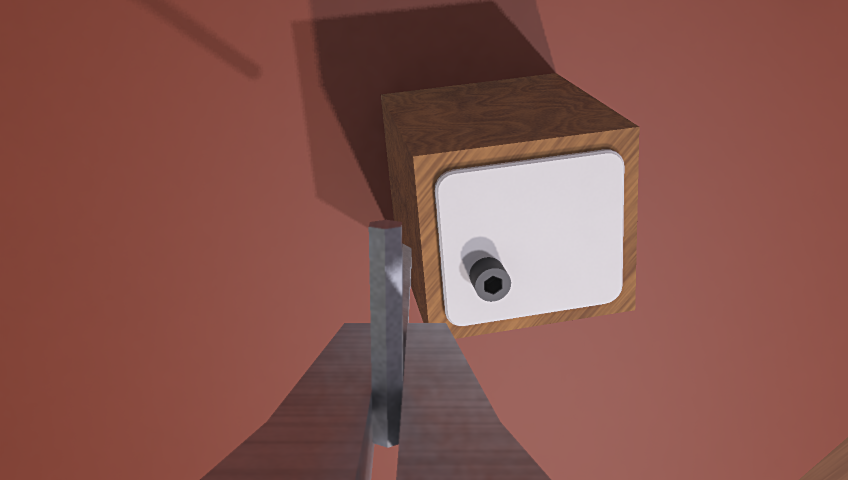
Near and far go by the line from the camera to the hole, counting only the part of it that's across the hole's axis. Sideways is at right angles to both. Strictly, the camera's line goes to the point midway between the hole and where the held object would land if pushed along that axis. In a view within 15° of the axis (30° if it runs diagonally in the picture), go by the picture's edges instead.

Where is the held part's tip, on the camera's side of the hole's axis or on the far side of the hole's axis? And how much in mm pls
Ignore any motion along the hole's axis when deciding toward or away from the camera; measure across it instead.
19.8 mm to the camera's side
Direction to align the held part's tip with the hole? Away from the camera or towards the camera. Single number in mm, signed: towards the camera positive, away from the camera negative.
-19.8
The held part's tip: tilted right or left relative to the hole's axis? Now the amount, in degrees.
5.9° right
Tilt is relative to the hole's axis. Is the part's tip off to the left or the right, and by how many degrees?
The right, 5.9°
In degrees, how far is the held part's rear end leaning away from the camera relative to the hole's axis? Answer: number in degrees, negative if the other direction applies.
-10.3
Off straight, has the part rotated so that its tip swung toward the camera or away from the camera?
Away from the camera
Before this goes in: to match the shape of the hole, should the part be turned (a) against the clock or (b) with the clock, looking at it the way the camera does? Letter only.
a
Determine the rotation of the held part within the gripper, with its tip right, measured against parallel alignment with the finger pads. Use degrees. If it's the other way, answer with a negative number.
0.0
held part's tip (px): (402, 253)
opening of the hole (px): (493, 285)
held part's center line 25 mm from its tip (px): (399, 291)
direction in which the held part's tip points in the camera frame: [0.00, -0.27, 0.96]
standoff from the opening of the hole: 5.5 mm
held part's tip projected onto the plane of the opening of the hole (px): (399, 243)
